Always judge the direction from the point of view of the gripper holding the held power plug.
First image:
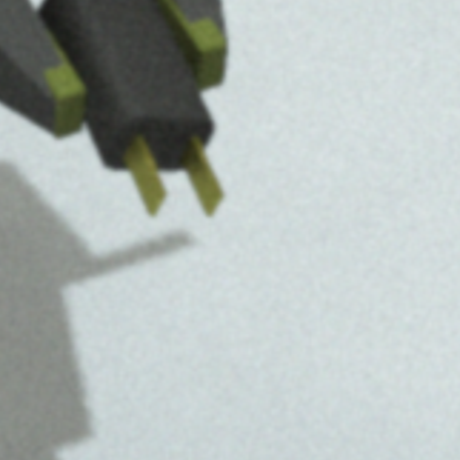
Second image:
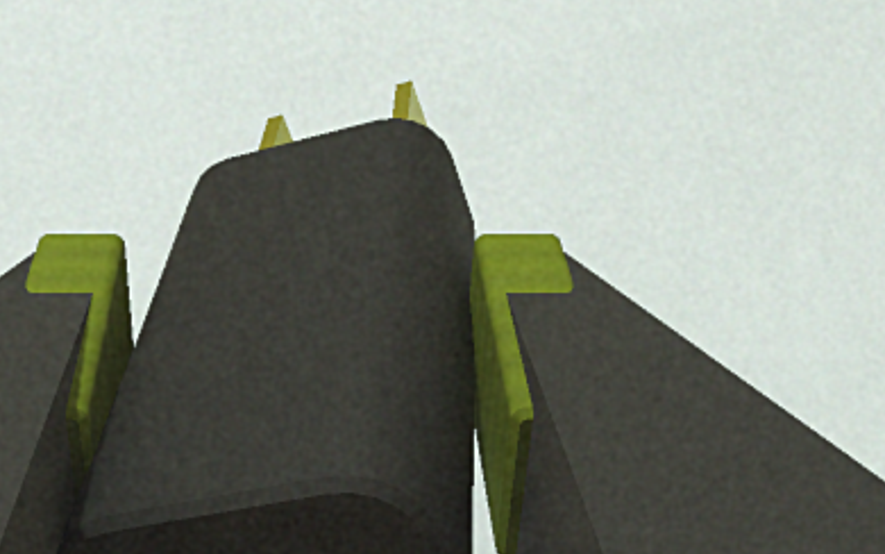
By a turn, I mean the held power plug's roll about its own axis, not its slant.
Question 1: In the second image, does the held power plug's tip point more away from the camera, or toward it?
Away

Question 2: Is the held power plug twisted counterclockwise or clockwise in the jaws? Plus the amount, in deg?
Counterclockwise, 20°

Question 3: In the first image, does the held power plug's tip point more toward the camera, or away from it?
Toward
